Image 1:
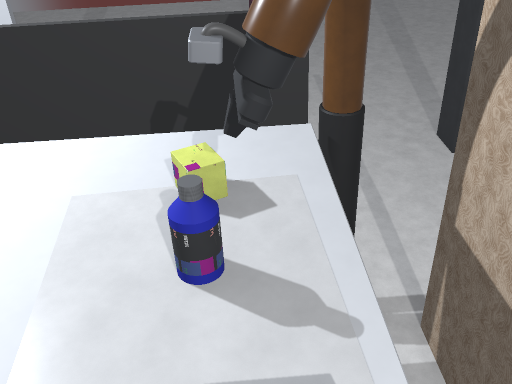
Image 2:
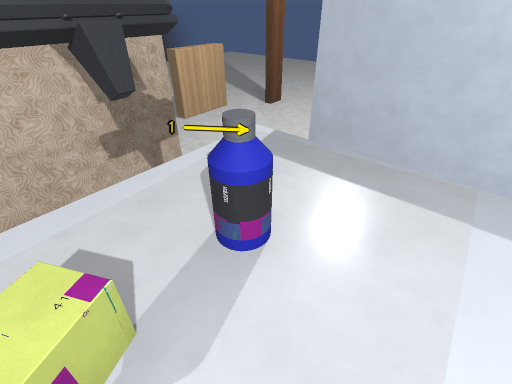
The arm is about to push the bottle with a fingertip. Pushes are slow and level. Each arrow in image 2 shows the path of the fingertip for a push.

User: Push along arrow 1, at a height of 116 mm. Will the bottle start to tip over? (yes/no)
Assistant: yes
